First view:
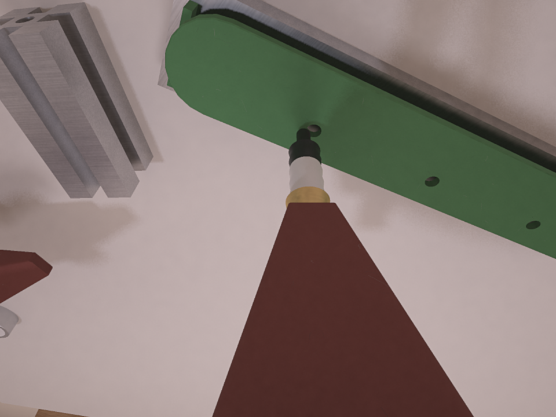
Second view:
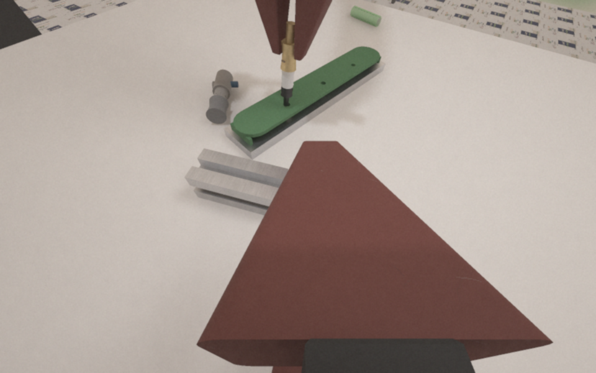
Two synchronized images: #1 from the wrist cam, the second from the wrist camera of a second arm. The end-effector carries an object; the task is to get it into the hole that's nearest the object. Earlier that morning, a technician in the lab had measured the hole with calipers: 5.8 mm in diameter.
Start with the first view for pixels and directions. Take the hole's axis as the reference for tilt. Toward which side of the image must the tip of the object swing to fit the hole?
Right

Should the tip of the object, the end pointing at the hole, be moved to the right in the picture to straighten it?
Yes

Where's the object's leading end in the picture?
[303, 133]

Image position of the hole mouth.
[313, 130]

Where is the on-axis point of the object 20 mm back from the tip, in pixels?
[305, 167]

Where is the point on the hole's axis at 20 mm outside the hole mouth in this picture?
[311, 163]

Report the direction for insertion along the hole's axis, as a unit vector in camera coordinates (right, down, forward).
[0.10, -0.71, 0.70]

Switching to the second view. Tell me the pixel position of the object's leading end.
[285, 105]

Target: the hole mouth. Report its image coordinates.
[287, 104]

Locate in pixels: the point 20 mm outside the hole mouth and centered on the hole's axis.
[287, 86]

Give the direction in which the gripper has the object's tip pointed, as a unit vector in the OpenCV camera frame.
[-0.10, 0.60, 0.79]

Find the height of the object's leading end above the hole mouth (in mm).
1.9 mm

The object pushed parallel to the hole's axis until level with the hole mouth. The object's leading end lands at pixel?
[285, 106]

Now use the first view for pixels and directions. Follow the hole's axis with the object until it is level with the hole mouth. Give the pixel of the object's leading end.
[303, 130]
